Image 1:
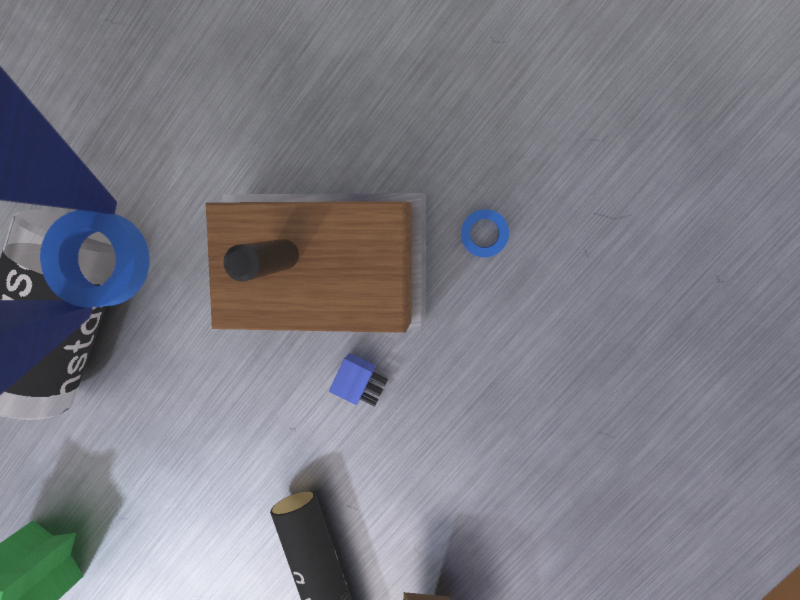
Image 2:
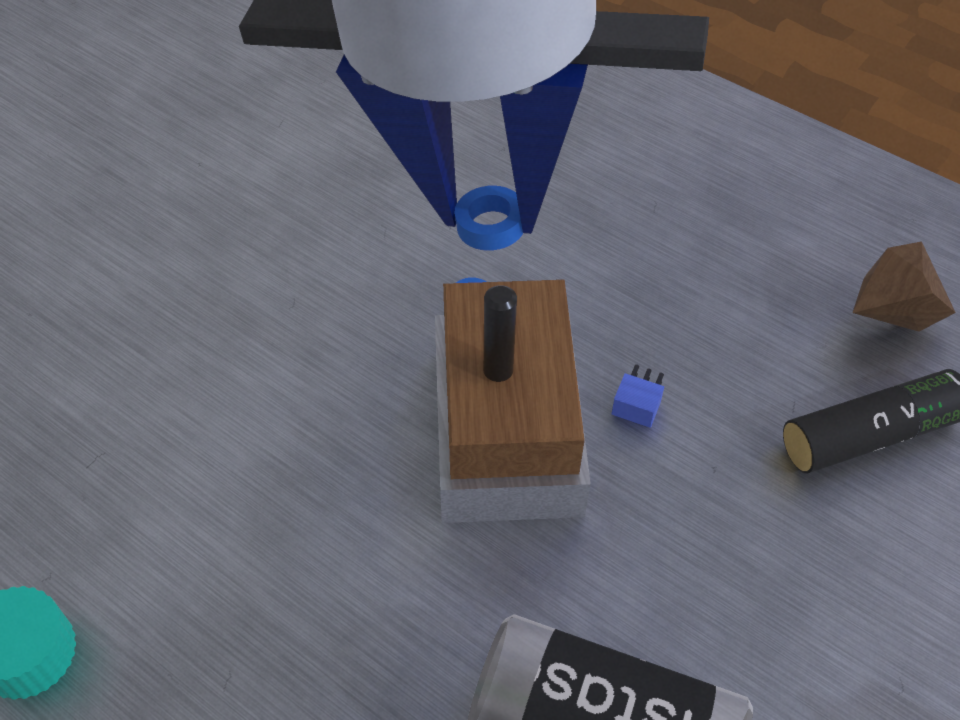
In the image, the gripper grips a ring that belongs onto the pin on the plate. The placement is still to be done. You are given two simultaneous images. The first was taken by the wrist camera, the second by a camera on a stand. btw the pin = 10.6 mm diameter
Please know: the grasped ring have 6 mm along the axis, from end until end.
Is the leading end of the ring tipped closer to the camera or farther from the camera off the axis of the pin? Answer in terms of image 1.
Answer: farther

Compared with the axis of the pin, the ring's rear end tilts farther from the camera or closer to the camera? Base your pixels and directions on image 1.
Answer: closer

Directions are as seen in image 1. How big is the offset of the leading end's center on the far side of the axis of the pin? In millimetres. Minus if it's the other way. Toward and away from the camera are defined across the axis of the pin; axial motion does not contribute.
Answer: 10.6

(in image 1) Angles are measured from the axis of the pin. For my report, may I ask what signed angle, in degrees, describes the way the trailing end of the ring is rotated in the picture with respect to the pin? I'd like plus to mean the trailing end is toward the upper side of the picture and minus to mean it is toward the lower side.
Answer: +5°

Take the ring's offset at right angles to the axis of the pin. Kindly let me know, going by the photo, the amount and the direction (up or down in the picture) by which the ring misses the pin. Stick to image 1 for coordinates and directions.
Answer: Up, 5.9 mm
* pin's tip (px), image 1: (239, 263)
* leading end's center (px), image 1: (105, 259)
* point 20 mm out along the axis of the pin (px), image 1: (208, 269)
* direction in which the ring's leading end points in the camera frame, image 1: [0.07, -0.06, 1.00]
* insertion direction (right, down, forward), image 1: [0.11, -0.15, 0.98]
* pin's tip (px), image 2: (500, 294)
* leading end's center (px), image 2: (491, 226)
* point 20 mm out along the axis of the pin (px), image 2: (502, 252)
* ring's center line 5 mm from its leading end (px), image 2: (489, 213)
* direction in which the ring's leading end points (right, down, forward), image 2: [0.09, 0.62, 0.78]
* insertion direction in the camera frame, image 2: [0.00, 0.59, 0.81]
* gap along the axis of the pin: 44.0 mm
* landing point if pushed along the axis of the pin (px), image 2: (489, 323)
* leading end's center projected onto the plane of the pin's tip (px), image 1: (199, 248)
